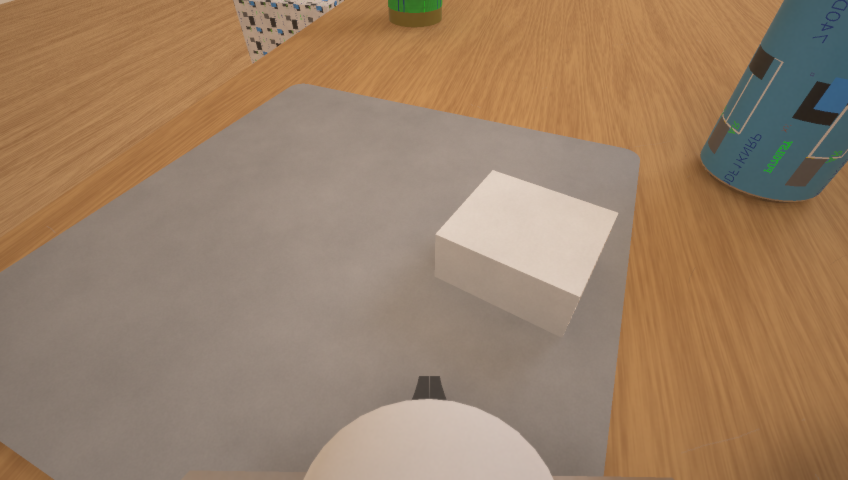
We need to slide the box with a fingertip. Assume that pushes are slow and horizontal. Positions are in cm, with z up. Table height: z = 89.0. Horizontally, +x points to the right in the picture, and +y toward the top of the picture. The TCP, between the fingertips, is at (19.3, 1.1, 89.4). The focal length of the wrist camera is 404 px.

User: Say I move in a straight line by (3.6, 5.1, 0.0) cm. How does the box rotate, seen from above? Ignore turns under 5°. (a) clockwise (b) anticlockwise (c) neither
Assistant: c

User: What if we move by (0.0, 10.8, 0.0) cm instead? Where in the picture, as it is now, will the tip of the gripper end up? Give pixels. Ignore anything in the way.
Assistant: (427, 206)

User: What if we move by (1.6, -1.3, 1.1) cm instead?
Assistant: (476, 412)
